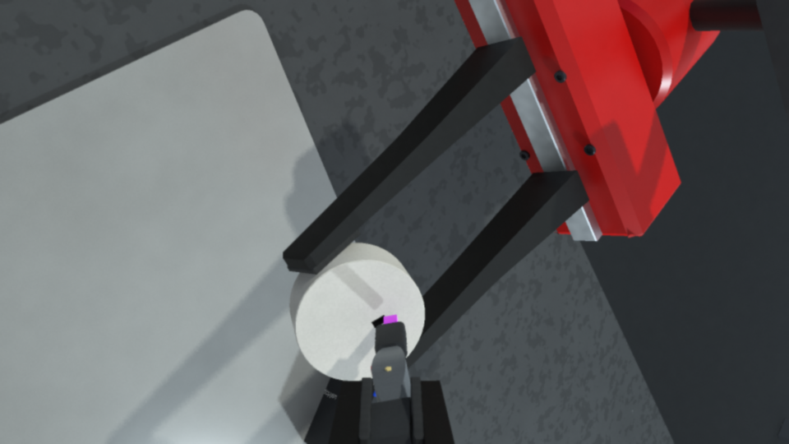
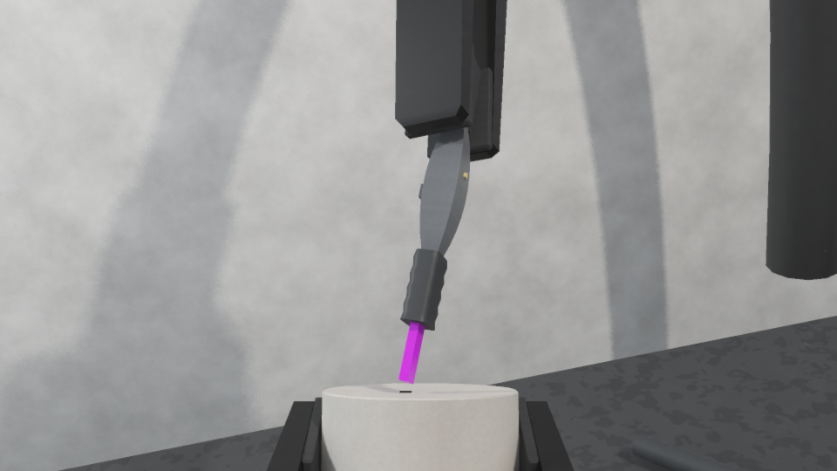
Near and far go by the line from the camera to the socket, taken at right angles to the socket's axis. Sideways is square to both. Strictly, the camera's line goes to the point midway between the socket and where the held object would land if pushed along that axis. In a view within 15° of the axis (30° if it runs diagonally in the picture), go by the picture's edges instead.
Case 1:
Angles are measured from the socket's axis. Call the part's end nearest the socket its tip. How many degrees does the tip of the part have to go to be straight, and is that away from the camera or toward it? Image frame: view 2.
9°, away from the camera

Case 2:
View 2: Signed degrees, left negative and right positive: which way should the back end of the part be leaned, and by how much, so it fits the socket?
-12°

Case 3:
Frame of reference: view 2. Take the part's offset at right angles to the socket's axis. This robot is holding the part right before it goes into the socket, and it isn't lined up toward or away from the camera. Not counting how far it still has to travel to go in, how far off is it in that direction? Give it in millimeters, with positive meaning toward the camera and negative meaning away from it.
+3.7 mm

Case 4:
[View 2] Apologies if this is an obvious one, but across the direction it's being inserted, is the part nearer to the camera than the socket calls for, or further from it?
nearer
